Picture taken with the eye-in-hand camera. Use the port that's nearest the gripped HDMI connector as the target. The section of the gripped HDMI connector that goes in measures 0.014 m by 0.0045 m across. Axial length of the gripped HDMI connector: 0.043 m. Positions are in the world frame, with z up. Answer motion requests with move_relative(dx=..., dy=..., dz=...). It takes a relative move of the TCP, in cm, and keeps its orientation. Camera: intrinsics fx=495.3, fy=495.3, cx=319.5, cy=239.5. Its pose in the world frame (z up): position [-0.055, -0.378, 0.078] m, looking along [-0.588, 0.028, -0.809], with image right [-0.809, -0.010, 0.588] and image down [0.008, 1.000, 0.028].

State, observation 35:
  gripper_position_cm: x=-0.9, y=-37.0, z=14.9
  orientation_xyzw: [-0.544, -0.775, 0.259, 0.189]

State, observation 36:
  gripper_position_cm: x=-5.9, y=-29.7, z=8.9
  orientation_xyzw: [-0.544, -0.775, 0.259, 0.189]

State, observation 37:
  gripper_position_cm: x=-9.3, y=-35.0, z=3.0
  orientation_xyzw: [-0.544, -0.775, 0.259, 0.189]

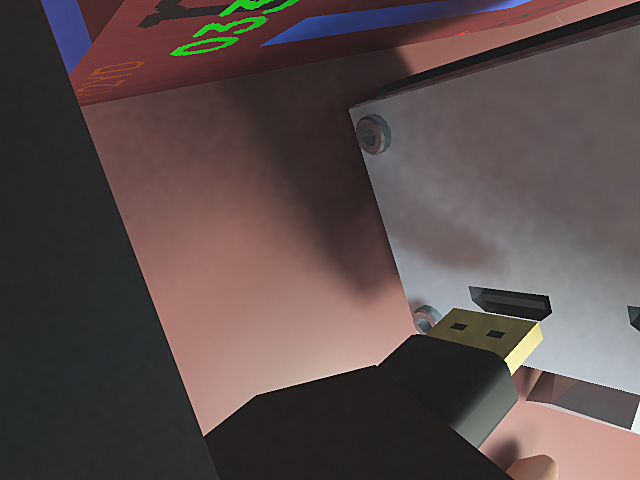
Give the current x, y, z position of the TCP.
x=-9.3, y=-35.0, z=3.0
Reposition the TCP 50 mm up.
move_relative(dx=0.0, dy=0.0, dz=5.0)
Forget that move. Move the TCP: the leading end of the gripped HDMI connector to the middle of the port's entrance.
move_relative(dx=-0.8, dy=-0.2, dz=-0.3)
